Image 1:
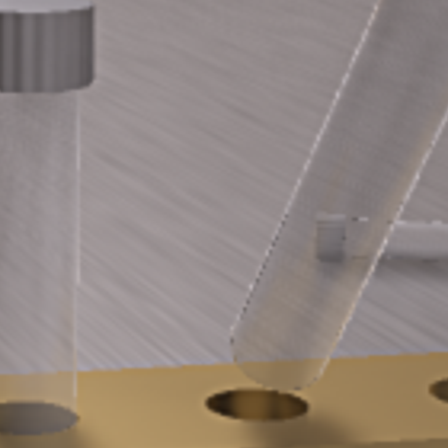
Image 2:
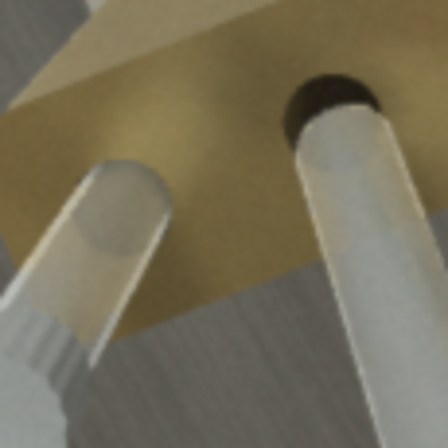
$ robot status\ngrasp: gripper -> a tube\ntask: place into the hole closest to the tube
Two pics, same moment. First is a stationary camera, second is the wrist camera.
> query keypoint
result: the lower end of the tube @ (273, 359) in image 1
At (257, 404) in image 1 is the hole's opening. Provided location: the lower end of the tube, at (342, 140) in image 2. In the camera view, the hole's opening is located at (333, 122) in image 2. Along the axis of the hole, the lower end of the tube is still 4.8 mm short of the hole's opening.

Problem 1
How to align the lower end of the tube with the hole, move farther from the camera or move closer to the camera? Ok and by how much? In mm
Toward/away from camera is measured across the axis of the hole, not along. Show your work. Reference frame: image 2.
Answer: Image 2: tip at (342, 140), hole at (333, 122)
Image 1: tip at (273, 359), hole at (257, 404)
Let g be the gap along the axis, d the offset away from image 2's camera, and s the offset to the right in image 2
s ≈ 1.4 mm
In image 2 it looks 1.3 mm out along the axis: 0.37 g + 0.93 d - 0.01 s = 1.3
In image 1 it looks 4.5 mm out along the axis: 0.95 g - 0.29 d - 0.12 s = 4.5
Solving: g = 4.8 mm, d = -0.5 mm
Final answer: Farther, 0.5 mm
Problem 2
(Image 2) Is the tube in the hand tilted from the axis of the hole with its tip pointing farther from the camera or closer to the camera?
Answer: Closer
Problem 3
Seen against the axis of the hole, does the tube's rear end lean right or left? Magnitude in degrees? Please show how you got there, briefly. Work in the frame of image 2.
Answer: Tip at (342, 140)
30 mm back along its center line: (427, 388)
If it were straight, that would be at (299, 283)
The difference has a component of 156.3 px right
At about 12.34 px/mm, that's 156.3 / 12.34 = 12.7 mm
Its rear end leans asin(12.7 / 30) = 25° that way, so its tip points left
Final answer: Right, 25°
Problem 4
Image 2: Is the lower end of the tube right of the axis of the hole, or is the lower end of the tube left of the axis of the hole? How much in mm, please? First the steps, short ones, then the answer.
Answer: Tip at (342, 140), hole at (333, 122)
Gap along the axis ≈ 4.8 mm
Pushed straight in, it lands at (347, 122)
Its miss has a component of 13.5 px right
Scale that way ≈ 9.84 px/mm
Offset = 13.5 / 9.84 = 1.4 mm
Final answer: Right, 1.4 mm
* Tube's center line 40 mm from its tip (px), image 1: (425, 33)
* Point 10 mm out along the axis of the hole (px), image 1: (260, 307)
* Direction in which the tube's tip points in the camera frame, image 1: [-0.26, 0.74, 0.62]
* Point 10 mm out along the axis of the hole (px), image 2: (320, 161)
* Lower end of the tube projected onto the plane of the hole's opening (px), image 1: (271, 405)
